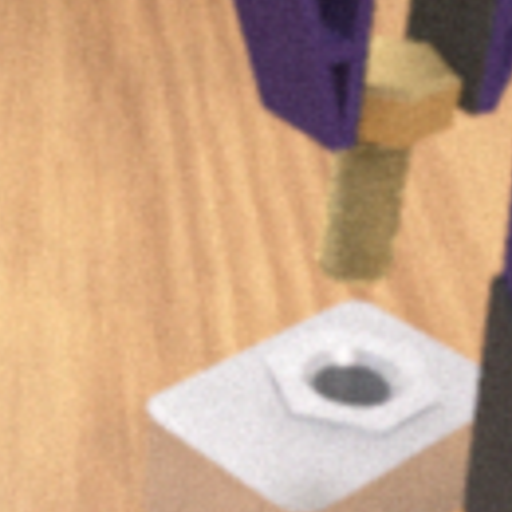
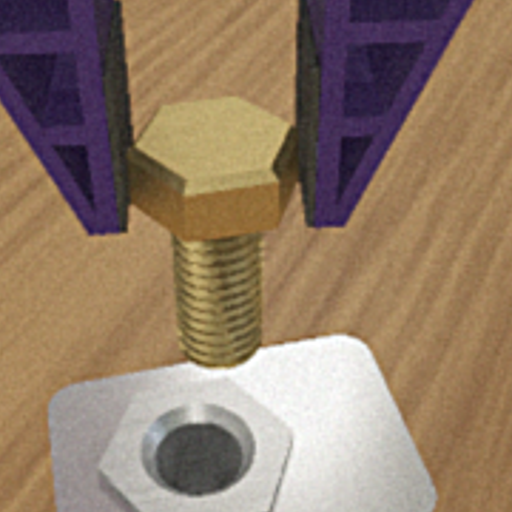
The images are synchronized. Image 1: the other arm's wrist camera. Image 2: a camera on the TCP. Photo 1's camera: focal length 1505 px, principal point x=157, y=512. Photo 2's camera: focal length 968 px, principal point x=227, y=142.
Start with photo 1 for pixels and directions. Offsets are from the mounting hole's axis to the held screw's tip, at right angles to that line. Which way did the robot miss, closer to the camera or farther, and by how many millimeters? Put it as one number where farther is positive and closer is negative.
-2.7 mm
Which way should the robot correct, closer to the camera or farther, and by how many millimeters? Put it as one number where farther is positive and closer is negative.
+2.7 mm
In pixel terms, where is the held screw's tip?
x=353, y=268
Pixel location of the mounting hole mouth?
x=353, y=376
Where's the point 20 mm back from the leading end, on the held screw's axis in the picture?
x=372, y=151
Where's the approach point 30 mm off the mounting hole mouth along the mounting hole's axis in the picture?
x=380, y=216
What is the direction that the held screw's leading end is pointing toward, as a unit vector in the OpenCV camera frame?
[-0.05, 0.76, 0.65]
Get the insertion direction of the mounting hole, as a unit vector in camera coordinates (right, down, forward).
[-0.05, 0.76, 0.65]
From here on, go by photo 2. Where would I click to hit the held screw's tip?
x=220, y=341
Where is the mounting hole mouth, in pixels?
x=198, y=447
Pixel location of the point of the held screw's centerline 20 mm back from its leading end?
x=216, y=227
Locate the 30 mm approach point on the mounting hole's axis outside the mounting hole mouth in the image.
x=190, y=298
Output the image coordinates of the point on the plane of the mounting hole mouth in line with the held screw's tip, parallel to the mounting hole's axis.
x=223, y=446
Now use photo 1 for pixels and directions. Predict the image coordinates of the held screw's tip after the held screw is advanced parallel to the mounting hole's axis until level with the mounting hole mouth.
x=335, y=382
